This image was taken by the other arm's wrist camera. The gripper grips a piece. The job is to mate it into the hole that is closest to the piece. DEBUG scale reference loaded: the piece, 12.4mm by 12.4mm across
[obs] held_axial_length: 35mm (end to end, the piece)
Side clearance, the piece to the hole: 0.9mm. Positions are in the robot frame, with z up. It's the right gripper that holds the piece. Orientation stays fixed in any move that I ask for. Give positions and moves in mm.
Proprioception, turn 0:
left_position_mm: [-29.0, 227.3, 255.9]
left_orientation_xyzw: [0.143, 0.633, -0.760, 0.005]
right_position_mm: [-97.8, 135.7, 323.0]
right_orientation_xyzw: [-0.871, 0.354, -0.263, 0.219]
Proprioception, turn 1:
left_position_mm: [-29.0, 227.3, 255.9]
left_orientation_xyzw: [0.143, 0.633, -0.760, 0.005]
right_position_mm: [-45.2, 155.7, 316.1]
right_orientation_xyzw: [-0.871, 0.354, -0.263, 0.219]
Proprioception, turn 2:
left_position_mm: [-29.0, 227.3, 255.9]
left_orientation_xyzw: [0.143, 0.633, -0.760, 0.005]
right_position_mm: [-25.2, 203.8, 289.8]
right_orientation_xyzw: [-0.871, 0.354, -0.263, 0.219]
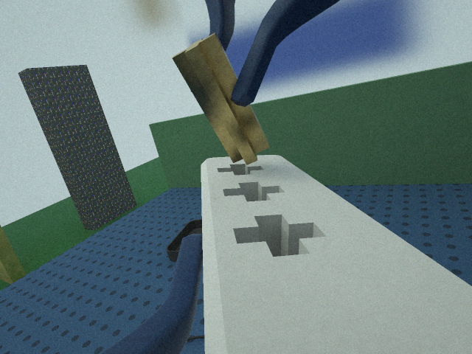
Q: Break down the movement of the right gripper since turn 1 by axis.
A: [20.0, 48.1, -26.3]
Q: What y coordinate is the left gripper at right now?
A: 227.3
